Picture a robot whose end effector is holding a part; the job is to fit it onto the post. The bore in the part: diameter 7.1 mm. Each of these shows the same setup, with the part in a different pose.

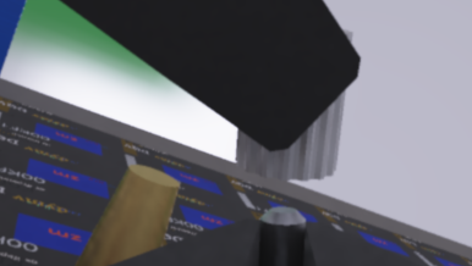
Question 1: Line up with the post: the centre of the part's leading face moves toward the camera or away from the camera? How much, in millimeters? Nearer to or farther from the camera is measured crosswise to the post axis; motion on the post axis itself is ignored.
7 mm toward

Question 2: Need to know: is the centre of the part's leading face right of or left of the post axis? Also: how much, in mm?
0 mm

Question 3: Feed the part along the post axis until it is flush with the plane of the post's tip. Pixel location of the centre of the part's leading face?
[284, 199]

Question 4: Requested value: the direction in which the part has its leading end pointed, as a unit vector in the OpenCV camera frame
[-0.12, 0.94, 0.33]

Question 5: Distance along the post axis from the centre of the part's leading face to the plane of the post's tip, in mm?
6 mm

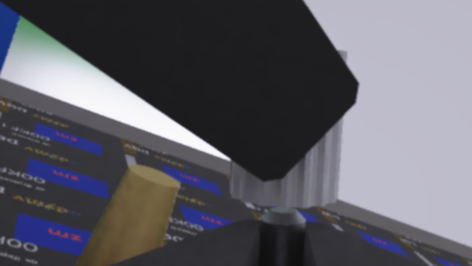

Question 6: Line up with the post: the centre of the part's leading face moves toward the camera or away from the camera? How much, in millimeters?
0 mm

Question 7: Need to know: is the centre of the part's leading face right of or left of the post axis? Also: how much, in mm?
0 mm

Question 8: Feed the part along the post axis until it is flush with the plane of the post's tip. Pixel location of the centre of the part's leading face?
[283, 209]

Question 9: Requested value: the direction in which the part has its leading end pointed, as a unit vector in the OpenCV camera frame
[-0.07, 0.97, 0.22]

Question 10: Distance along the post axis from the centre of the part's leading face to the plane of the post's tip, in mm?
2 mm

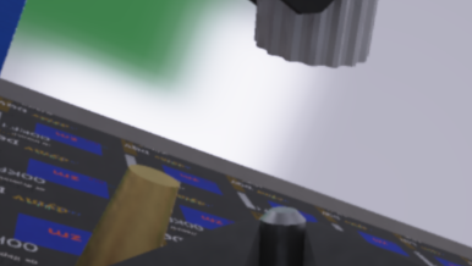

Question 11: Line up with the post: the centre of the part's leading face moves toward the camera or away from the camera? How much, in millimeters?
2 mm away

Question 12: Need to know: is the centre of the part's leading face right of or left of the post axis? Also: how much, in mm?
3 mm right

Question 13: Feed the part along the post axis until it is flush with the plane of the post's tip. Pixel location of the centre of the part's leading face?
[302, 214]

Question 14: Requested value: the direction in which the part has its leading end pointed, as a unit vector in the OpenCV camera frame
[-0.15, 0.86, 0.49]

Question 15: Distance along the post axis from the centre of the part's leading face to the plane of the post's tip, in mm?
24 mm

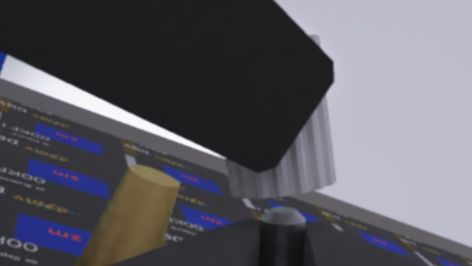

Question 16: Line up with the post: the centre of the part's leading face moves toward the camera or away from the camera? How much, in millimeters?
2 mm toward

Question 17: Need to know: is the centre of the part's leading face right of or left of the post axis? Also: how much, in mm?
0 mm

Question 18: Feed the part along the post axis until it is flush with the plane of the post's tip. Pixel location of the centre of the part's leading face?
[283, 207]

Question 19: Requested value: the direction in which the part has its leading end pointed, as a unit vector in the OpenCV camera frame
[0.11, 0.97, 0.20]

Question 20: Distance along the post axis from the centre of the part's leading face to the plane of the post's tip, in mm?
3 mm

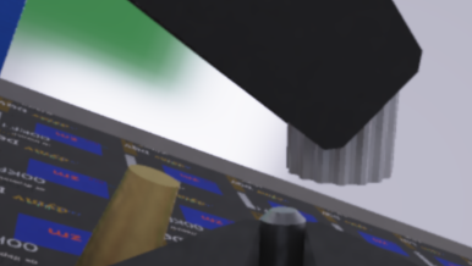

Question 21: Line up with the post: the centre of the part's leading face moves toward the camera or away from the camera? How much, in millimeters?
1 mm toward

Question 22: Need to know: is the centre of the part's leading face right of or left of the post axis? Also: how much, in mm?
8 mm right

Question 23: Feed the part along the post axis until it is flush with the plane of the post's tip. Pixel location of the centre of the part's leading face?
[336, 210]

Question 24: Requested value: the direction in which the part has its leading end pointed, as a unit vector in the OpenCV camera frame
[-0.06, 0.94, 0.33]

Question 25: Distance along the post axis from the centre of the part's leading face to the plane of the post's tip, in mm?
6 mm

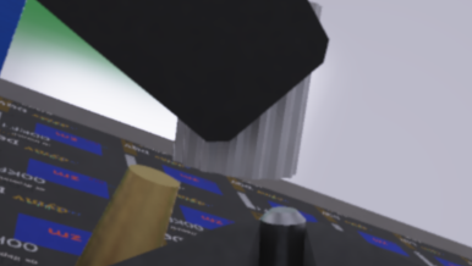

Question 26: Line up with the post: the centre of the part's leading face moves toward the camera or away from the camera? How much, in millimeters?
10 mm away

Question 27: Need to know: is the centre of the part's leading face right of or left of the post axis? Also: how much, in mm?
7 mm left

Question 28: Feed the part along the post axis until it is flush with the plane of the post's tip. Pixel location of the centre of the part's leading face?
[233, 225]

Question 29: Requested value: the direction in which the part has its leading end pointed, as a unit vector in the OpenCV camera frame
[-0.17, 0.96, 0.21]

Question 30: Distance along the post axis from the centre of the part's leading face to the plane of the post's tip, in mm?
8 mm

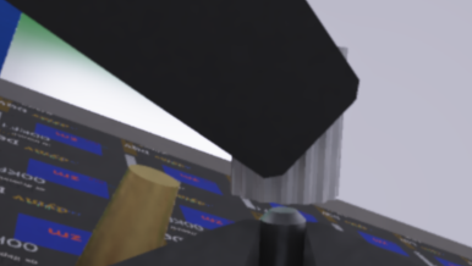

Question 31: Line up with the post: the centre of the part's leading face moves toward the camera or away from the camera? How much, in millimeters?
0 mm

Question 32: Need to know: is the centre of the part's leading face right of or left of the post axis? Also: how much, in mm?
0 mm

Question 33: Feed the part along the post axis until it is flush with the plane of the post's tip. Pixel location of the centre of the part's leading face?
[284, 209]

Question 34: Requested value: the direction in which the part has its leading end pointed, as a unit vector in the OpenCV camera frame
[-0.07, 0.98, 0.21]

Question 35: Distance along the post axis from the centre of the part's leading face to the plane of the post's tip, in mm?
3 mm

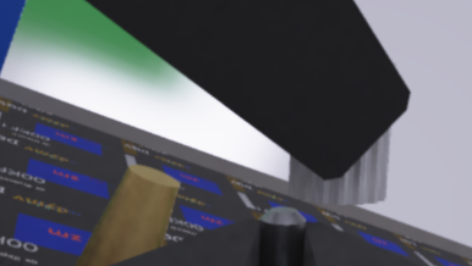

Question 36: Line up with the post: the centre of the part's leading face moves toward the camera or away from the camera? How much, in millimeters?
9 mm toward

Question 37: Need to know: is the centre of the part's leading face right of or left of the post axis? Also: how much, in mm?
8 mm right

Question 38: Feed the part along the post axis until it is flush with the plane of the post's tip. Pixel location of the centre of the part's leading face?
[336, 200]

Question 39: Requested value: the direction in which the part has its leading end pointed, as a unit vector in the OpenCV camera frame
[-0.06, 0.98, 0.19]

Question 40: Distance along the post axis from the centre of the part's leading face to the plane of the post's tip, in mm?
1 mm
